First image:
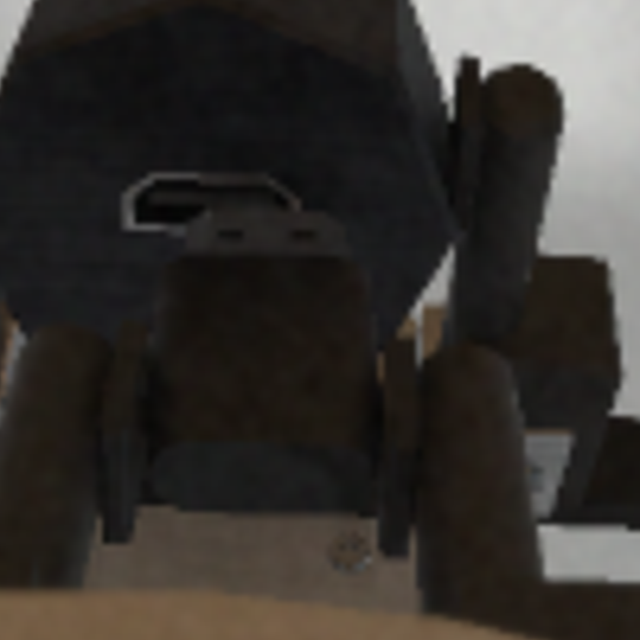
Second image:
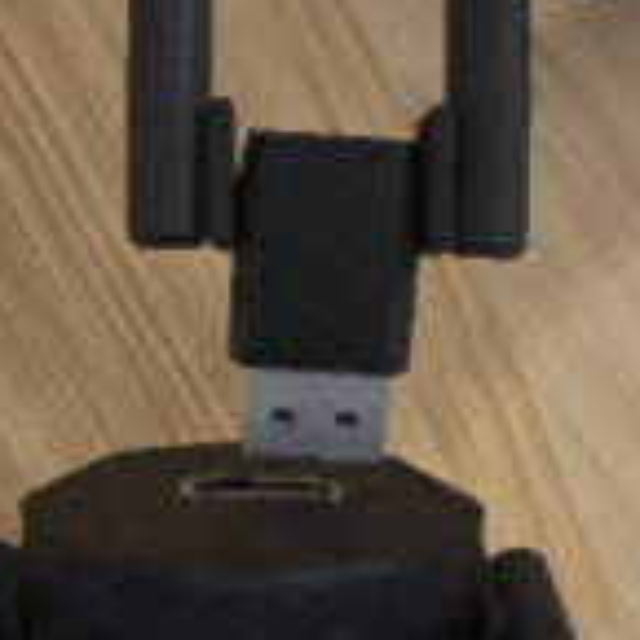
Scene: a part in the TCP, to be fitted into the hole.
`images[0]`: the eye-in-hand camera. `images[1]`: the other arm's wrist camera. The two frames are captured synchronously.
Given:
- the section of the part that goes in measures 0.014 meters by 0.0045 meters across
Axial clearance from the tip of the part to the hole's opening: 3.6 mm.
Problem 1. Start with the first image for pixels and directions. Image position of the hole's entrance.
(212, 204)

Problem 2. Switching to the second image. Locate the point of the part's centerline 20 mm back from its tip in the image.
(325, 256)

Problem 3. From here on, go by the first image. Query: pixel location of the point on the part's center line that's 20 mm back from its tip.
(264, 373)

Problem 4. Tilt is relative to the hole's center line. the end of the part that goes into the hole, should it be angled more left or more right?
right

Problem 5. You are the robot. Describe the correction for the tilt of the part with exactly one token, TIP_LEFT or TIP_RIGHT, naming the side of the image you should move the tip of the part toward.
TIP_RIGHT

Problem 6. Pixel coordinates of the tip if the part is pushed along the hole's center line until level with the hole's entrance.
(268, 206)

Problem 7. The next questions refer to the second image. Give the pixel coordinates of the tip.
(312, 453)

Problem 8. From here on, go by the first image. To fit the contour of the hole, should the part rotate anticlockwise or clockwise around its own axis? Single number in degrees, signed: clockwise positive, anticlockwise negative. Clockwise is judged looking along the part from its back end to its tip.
0

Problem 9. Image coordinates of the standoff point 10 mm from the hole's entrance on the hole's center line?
(203, 267)

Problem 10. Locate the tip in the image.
(266, 228)

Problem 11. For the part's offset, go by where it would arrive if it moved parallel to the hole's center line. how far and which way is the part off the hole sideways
5 mm right

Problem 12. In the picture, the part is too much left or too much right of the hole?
Too much right

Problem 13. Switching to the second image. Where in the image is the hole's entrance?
(261, 486)

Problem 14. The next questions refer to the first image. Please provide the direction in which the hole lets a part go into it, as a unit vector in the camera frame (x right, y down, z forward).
[0.04, -0.67, 0.74]

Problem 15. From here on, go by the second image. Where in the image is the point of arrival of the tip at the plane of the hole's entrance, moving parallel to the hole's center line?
(310, 487)

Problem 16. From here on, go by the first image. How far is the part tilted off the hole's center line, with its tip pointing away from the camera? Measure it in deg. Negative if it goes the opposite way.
0

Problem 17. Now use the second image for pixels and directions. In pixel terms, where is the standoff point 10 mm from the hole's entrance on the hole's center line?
(262, 390)
